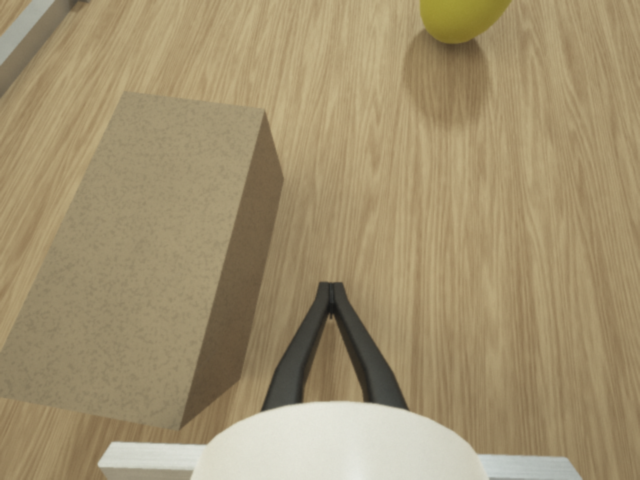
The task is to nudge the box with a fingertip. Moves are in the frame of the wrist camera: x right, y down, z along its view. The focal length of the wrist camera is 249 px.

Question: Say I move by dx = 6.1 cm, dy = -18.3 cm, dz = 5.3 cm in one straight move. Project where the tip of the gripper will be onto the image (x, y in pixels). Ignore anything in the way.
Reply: (401, 55)

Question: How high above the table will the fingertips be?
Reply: 1.4 cm

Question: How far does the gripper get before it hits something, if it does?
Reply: All the way

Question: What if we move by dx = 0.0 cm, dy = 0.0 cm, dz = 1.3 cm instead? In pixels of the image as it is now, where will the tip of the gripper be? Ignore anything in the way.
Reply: (329, 285)

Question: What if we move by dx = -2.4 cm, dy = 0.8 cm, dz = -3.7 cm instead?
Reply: (284, 322)
